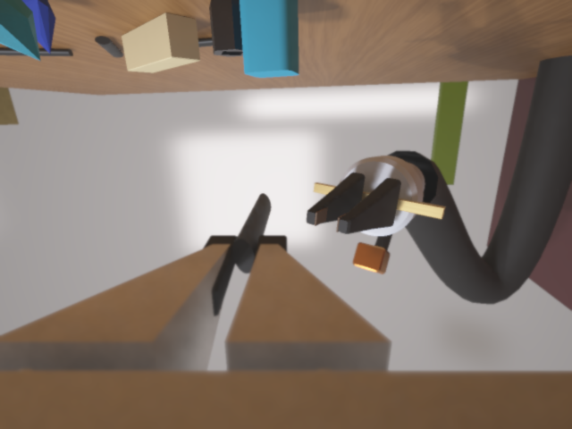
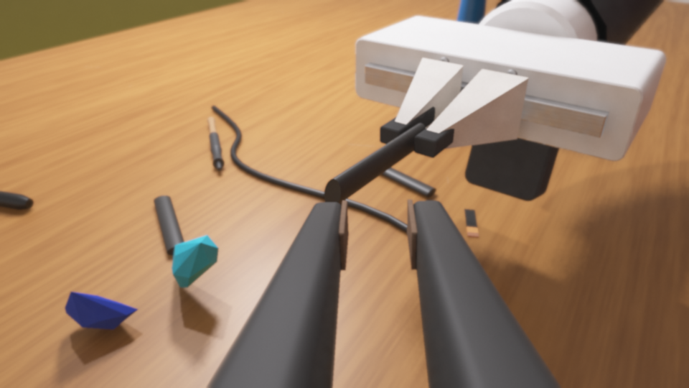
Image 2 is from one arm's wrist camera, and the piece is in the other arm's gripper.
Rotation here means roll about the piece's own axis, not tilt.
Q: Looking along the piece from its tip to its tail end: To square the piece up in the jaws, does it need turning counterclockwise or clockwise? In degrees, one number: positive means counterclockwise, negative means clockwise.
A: 12

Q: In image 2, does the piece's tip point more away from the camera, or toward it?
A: toward
